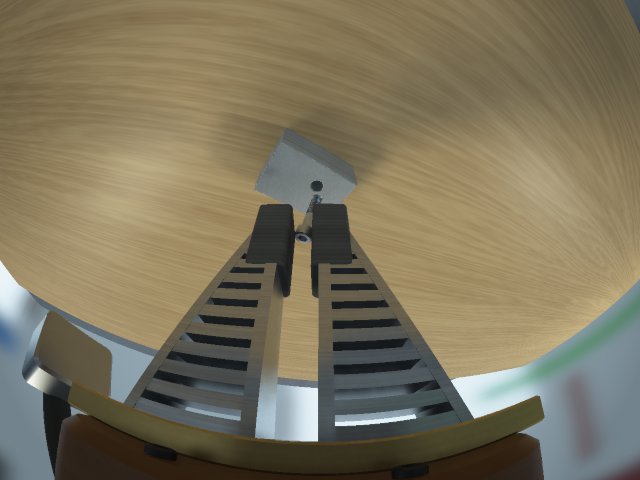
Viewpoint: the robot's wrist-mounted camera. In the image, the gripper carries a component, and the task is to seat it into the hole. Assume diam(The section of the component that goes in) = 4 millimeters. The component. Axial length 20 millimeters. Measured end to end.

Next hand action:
Swing the component's back end 14° to the right and 11° toward the viewer, pivoting on its tip. Shift the component 1.7 mm away from the viewer. Then push it straight in.
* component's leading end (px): [317, 197]
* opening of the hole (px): [316, 186]
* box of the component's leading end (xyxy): [312, 193, 322, 201]
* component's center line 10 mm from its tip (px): [310, 217]
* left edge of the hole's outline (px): [310, 186]
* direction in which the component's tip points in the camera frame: [0.25, -0.79, 0.55]
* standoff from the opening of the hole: 10.7 mm
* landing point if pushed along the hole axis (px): [317, 182]
